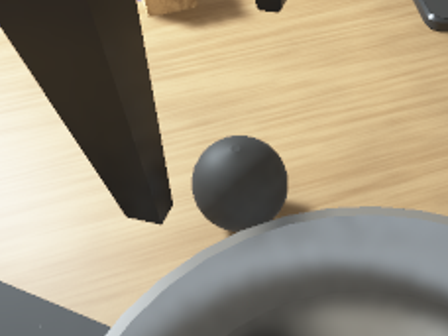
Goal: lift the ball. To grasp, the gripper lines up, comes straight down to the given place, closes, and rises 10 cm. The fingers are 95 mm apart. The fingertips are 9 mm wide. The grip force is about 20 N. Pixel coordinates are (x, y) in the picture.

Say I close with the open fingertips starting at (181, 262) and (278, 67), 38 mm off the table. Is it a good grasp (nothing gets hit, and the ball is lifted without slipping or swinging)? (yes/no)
no
